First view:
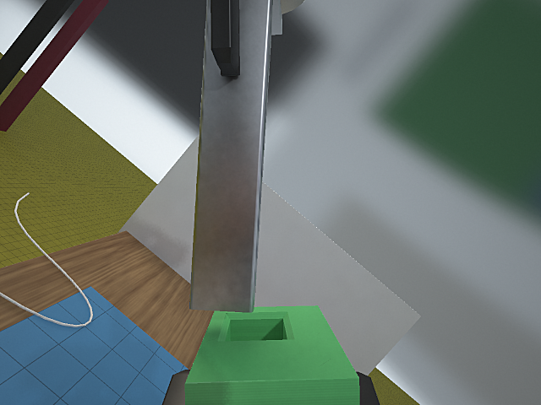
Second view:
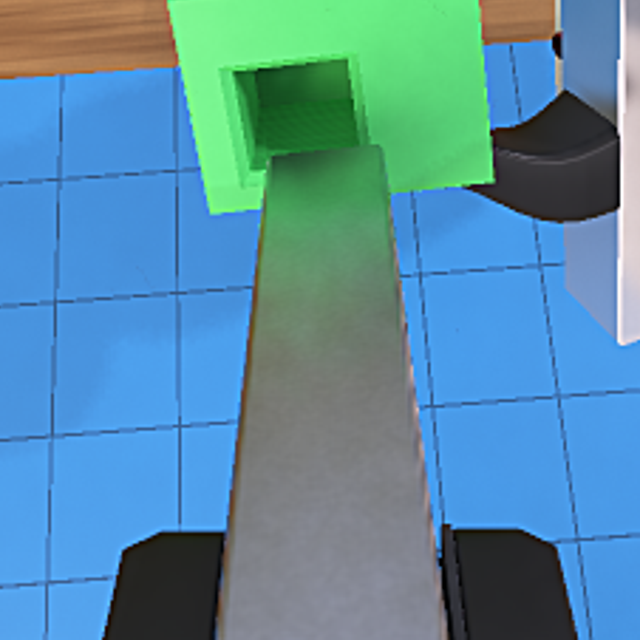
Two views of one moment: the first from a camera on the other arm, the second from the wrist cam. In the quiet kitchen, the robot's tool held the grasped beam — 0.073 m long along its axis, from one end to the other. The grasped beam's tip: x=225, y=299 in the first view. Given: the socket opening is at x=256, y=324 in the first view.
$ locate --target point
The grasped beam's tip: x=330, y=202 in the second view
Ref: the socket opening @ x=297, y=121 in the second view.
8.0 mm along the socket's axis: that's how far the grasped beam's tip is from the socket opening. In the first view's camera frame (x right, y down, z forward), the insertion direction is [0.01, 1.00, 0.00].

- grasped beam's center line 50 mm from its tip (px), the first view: x=236, y=102
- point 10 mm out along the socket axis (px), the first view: x=256, y=287
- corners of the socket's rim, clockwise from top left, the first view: x=230, y=314, x=283, y=313, x=288, y=336, x=224, y=338
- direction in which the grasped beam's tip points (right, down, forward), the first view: [-0.06, 1.00, 0.02]
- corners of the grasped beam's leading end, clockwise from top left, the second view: x=265, y=155, x=383, y=143, x=394, y=247, x=279, y=259
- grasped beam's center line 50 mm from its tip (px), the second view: x=336, y=509
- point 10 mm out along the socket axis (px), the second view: x=294, y=160
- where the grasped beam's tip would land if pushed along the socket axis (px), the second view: x=331, y=169
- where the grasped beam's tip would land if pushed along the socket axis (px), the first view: x=225, y=331
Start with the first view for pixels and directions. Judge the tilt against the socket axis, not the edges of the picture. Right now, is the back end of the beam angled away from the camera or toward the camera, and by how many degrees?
Toward the camera, 2 degrees
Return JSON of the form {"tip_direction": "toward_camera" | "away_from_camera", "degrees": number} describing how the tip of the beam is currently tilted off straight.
{"tip_direction": "away_from_camera", "degrees": 2}
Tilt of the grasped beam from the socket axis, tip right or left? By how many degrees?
left, 4 degrees
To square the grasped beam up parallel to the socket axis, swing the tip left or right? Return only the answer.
right
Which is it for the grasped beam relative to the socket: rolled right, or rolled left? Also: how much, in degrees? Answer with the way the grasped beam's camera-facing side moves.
left, 1 degree
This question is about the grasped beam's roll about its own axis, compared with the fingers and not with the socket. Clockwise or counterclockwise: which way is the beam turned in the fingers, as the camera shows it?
counterclockwise
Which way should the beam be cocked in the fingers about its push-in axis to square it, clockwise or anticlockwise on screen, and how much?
clockwise, 6°
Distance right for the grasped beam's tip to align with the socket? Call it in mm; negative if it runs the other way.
+8.1
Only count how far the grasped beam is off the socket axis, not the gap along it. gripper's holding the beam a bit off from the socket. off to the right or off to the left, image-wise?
to the left
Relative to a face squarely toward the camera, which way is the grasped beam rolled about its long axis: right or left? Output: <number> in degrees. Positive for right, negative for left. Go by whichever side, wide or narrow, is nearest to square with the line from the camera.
-6
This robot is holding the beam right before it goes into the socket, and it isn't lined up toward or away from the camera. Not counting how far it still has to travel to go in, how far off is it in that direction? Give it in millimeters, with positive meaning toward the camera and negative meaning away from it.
+3.0 mm
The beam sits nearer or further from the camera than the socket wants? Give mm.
Nearer, 3.0 mm.
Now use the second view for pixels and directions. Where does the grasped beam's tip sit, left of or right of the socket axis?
right
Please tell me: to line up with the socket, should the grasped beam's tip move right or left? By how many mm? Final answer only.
left, 4.8 mm
